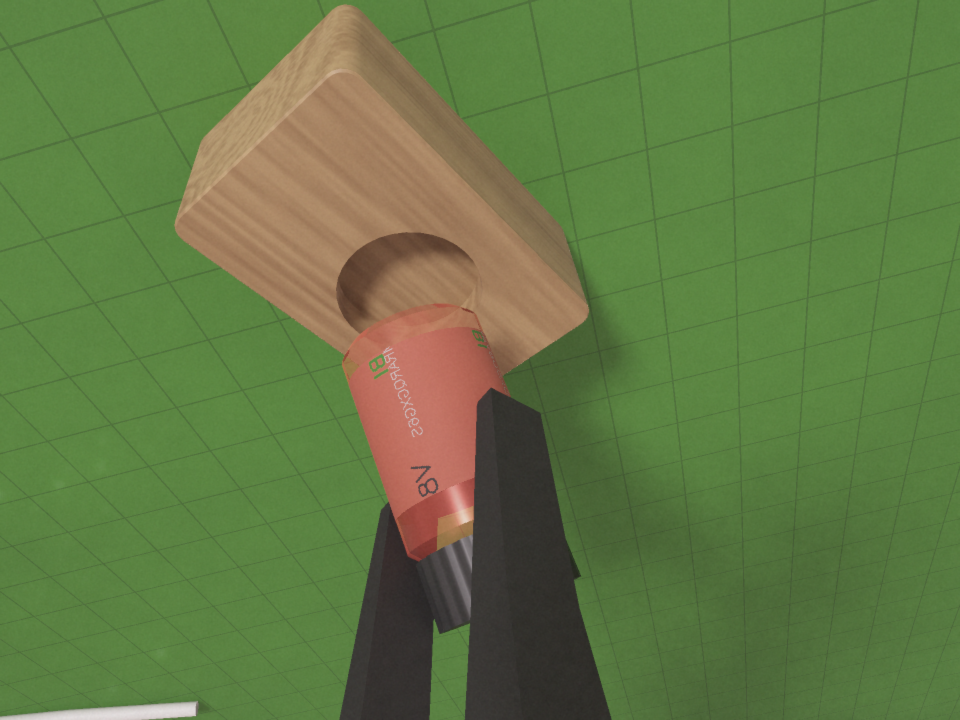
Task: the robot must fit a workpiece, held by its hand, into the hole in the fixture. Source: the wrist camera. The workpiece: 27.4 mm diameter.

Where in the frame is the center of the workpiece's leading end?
(408, 335)
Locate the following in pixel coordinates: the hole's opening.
(410, 293)
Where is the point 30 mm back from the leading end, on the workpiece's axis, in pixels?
(463, 479)
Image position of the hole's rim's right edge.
(482, 290)
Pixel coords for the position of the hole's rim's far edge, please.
(413, 347)
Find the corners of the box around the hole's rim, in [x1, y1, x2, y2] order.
[336, 232, 482, 347]
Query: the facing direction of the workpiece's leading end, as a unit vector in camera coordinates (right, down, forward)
[-0.36, -0.88, 0.31]
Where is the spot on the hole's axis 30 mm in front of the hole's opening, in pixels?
(417, 399)
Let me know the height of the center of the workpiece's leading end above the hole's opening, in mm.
12.3 mm
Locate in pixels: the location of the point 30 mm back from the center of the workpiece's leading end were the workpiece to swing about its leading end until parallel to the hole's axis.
(414, 454)
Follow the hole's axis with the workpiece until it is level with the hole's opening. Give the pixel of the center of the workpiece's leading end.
(405, 295)
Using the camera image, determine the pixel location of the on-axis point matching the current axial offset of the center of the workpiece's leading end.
(412, 333)
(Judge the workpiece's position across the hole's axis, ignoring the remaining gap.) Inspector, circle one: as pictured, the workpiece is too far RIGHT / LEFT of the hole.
Left
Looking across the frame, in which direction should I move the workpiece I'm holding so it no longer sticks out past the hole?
To the right.
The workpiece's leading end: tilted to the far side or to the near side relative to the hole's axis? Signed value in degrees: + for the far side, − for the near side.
-26
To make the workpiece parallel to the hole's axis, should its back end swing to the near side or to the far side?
Near side
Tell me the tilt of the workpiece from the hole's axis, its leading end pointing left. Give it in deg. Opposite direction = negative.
16
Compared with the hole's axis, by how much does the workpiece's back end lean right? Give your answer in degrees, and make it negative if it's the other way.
16
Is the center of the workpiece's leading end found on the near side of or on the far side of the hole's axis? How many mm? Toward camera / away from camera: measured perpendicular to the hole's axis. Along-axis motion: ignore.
Far side, 0.4 mm
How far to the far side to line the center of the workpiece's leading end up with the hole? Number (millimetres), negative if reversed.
-0.4
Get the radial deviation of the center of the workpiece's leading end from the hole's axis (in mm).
1.0 mm
